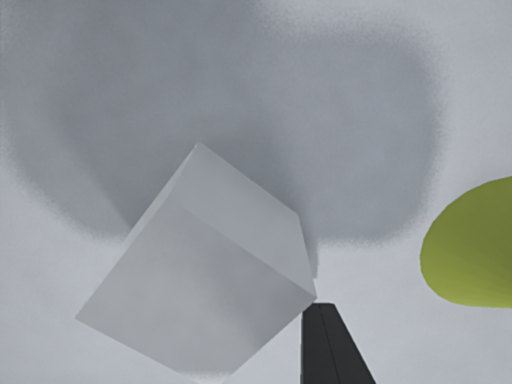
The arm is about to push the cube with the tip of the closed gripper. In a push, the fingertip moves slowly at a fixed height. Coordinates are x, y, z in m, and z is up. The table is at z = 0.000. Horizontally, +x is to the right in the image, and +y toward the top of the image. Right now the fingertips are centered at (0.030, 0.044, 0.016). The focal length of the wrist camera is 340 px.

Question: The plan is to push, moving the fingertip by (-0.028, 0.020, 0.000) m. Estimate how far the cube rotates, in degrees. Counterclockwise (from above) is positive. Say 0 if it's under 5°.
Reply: 0

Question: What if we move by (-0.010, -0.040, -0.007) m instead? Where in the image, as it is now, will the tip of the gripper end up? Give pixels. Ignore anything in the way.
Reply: (285, 368)

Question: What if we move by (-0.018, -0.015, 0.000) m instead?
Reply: (268, 339)

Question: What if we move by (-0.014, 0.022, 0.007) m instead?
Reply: (282, 273)
